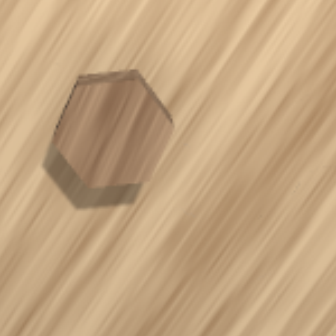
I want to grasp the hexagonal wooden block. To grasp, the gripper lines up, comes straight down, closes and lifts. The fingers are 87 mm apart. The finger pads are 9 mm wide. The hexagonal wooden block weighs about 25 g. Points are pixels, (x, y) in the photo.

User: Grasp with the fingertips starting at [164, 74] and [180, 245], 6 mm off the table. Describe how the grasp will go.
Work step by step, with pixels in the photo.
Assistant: Way in: clear.
The fingers overlap it by 14 mm from their tips.
They only catch its edge, so the first finger pushes it aside.
Answer: A finger catches its edge, and pushes it aside.
